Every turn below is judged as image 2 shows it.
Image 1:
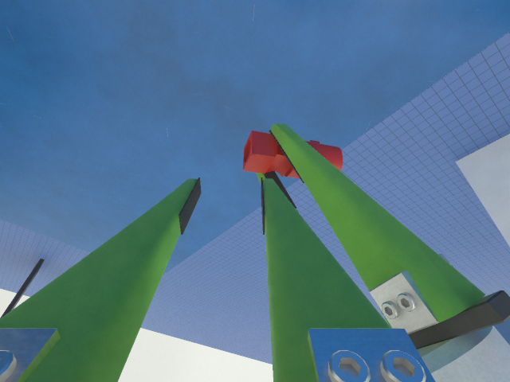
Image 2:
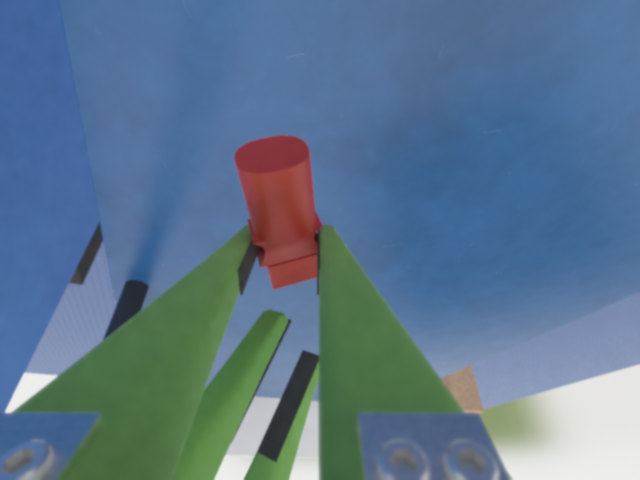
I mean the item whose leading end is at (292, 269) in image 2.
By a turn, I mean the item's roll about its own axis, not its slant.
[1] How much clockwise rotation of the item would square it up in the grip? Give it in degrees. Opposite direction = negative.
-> 17
